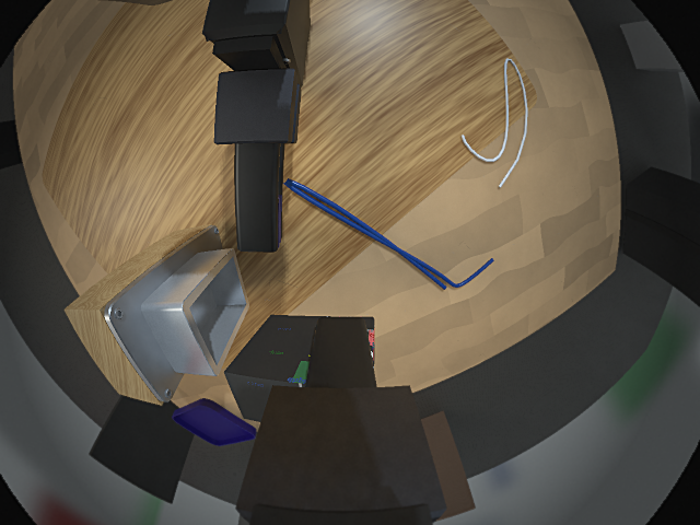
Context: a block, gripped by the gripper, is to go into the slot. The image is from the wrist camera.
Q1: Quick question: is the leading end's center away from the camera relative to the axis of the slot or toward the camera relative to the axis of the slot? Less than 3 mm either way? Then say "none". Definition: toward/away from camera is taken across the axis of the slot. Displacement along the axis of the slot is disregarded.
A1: Toward

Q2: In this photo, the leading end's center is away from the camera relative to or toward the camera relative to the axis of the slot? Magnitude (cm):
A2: Toward, 0.68 cm

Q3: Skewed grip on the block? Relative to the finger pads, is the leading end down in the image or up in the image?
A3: Down

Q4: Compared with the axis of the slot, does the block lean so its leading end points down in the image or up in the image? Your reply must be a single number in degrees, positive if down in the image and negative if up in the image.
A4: -6

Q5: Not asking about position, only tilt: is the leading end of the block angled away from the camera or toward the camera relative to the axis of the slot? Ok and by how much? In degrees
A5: Away, 7°

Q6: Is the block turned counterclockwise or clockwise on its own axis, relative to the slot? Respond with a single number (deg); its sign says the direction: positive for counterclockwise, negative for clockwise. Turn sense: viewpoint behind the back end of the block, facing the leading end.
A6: -9

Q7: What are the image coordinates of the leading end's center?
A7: [255, 362]

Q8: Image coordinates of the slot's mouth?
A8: [223, 305]

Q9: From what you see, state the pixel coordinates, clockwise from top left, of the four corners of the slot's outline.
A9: [233, 256], [246, 304], [216, 366], [189, 308]

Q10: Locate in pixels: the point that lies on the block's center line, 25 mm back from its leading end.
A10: [299, 367]

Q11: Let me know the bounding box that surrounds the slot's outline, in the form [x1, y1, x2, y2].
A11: [189, 256, 246, 366]

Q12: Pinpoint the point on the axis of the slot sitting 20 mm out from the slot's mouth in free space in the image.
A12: [254, 304]

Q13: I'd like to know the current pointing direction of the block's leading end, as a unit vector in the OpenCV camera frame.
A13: [-0.99, 0.02, 0.15]

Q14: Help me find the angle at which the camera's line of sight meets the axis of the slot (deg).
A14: 62°

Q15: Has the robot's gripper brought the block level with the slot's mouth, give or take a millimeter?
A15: No

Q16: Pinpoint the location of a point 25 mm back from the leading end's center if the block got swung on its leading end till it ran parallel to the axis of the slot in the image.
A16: [300, 361]

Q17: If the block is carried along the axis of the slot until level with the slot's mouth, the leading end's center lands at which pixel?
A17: [221, 361]

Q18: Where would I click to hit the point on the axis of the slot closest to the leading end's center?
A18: [256, 304]

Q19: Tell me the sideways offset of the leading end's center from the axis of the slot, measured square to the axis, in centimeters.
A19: 3.34 cm
